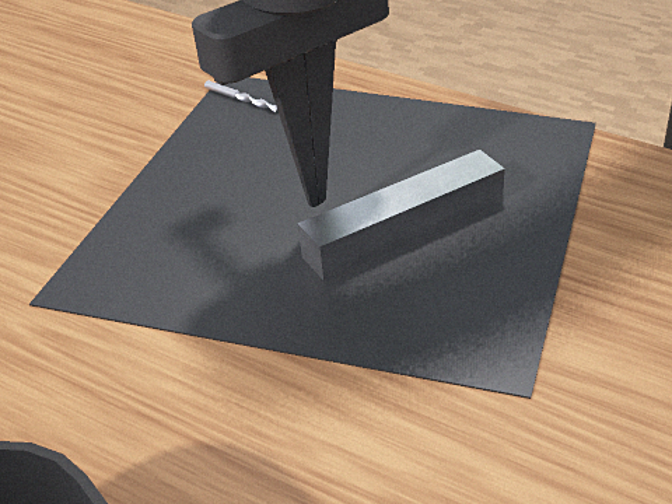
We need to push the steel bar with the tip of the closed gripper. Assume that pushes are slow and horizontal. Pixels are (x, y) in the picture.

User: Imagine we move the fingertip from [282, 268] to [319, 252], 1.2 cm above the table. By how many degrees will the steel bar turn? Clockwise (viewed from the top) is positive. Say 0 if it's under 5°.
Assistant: 0

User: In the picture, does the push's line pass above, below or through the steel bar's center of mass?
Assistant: Through it

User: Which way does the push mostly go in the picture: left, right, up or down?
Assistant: right
